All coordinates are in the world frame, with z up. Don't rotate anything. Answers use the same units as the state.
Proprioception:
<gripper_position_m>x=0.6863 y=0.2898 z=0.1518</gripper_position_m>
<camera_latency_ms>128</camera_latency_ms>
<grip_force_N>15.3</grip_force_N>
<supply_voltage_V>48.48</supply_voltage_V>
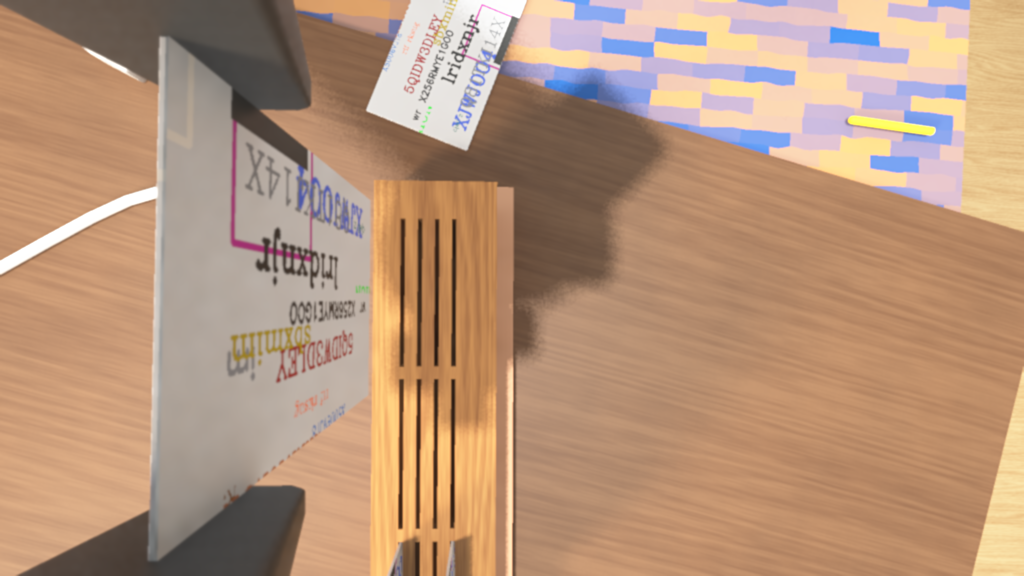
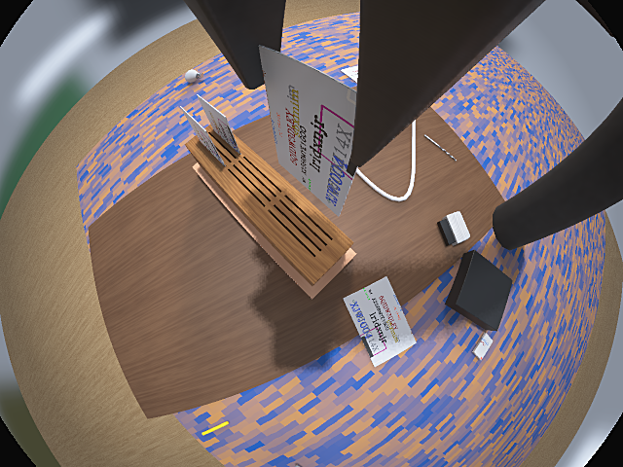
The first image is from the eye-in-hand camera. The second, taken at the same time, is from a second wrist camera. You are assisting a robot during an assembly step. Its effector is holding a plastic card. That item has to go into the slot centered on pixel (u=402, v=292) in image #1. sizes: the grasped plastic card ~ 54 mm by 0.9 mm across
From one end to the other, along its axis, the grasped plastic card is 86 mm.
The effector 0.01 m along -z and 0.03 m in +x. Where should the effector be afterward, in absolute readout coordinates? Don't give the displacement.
x=0.7163 y=0.2898 z=0.1418
